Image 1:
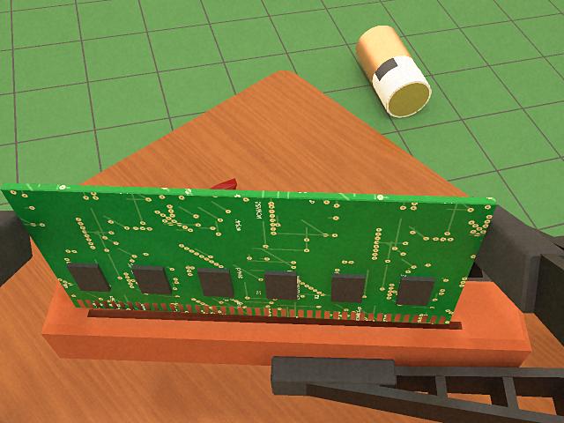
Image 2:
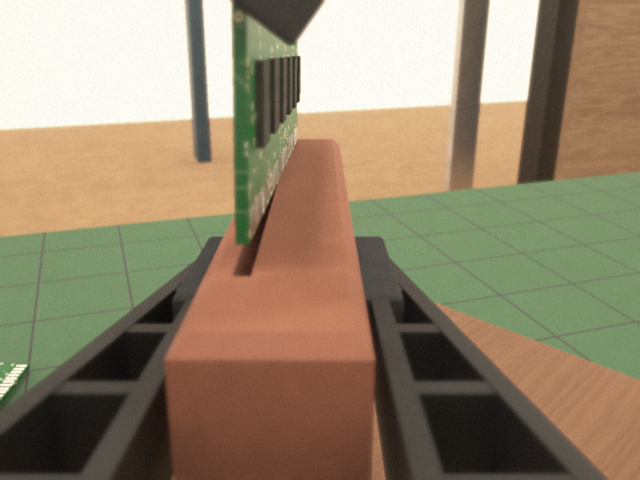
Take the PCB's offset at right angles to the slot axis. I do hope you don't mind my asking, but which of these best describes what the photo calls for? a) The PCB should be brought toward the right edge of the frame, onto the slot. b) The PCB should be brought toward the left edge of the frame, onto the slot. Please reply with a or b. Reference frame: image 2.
b

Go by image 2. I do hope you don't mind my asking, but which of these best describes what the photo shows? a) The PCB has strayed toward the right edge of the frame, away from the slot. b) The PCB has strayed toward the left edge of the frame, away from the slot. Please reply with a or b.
a

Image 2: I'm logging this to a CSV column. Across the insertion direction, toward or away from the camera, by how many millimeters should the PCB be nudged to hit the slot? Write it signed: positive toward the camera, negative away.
3

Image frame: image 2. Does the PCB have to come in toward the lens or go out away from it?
in

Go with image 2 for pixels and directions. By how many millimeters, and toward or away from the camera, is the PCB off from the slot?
3 mm away from the camera.
